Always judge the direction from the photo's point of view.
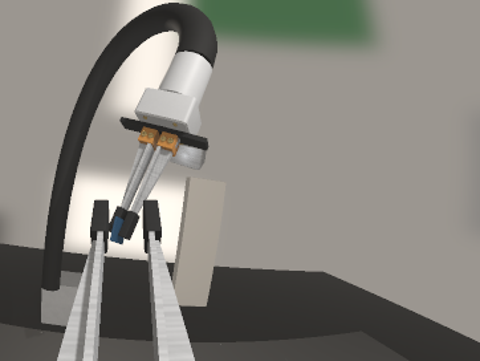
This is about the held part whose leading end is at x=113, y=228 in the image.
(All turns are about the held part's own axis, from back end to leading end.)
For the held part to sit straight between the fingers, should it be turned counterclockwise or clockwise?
Clockwise
